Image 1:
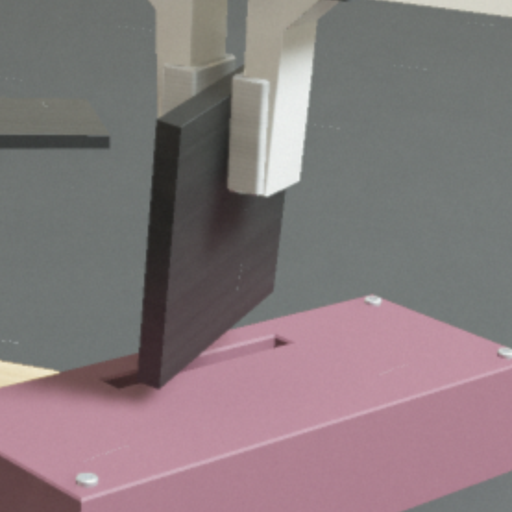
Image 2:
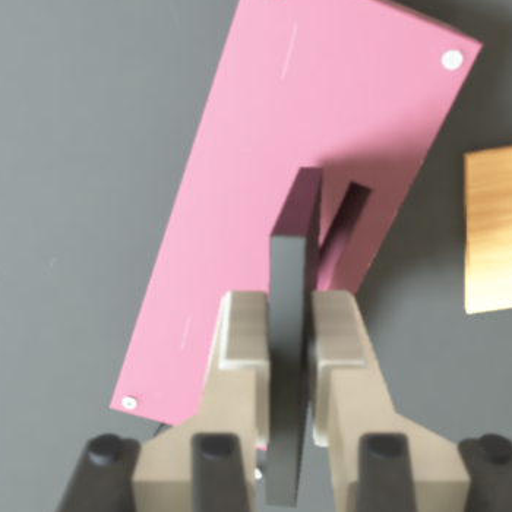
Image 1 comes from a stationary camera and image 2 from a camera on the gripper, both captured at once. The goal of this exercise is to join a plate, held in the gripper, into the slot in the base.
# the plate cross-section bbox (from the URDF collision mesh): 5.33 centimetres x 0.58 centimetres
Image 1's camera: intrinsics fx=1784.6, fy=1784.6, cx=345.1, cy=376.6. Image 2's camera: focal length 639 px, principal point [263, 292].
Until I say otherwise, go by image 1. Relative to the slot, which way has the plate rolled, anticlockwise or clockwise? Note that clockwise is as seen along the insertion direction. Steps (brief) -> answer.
Across its leading end, its midline runs from [197, 330] to [219, 338]
Matched to the slot, that would run from [200, 329] to [216, 340]
So it's rolled about 20° anticlockwise
=> anticlockwise
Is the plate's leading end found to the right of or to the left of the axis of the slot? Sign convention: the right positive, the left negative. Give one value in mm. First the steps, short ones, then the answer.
Leading end at [208, 334], slot at [200, 360]
Gap along the axis ≈ 9.1 mm
Pushed straight in, it lands at [206, 371]
Its miss has a component of 6.5 px to the right
Scale that way ≈ 4.29 px/mm
Offset = 6.5 / 4.29 = 1.5 mm
=> 1.5
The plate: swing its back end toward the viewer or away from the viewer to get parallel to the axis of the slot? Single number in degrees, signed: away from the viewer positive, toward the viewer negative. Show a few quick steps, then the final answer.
If it were straight, the plate would be seen about 70° from end-on
It's seen about 58° from end-on
Its back end leans 70 - 58 = 12° toward the viewer, so its leading end points away from the viewer
=> 12
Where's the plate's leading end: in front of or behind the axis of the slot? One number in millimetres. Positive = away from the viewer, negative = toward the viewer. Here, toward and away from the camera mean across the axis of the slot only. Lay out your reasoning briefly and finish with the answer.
Image 1: leading end at [208, 334], slot at [200, 360]
Image 2: leading end at [307, 267], slot at [322, 270]
Let g be the gap along the axis, d the offset away from image 1's camera, and s the offset to the right in image 1
s ≈ 1.5 mm
In image 1 it looks 5.9 mm out along the axis: 0.93 g + 0.36 d = 5.9
In image 2 it looks -1.4 mm out along the axis: 0.48 g + 0.84 d + 0.26 s = -1.4
Solving: g = 9.2 mm, d = -7.4 mm
=> -7.4
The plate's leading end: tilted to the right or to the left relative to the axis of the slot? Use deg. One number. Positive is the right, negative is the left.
-2
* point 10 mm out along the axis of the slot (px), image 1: [202, 320]
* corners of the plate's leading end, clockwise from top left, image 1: [136, 381], [252, 284], [273, 292], [159, 390]
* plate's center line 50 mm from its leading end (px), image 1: [227, 137]
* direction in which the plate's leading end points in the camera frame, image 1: [-0.13, 0.83, 0.54]
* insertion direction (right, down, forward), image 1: [-0.08, 0.93, 0.36]
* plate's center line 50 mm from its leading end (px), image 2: [290, 350]
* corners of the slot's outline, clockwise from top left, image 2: [351, 182], [372, 189], [297, 346], [278, 340]
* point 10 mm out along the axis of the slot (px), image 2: [324, 287]
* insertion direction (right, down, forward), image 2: [0.01, -0.51, 0.86]
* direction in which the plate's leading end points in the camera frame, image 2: [0.13, -0.36, 0.92]
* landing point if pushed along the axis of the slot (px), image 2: [305, 251]
